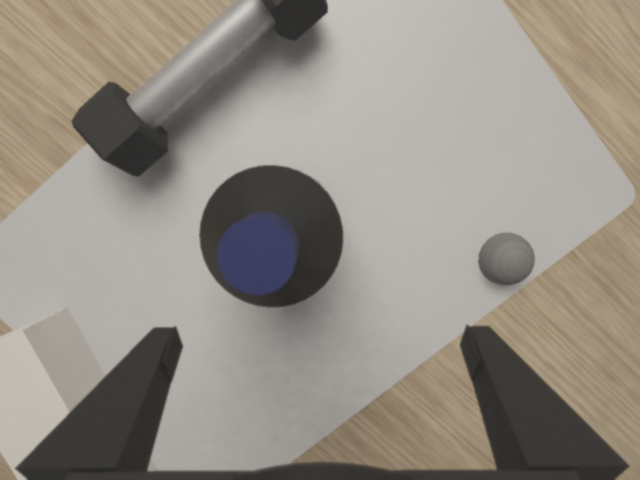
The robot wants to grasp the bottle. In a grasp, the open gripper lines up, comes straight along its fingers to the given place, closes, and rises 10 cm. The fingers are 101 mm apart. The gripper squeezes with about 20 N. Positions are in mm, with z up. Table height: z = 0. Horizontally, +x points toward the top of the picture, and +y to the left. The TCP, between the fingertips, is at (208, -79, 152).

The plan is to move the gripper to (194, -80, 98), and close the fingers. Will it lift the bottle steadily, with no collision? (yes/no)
no

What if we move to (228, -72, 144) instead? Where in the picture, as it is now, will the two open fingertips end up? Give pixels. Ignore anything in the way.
(165, 276) and (439, 275)

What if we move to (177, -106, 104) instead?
(273, 359) and (481, 358)
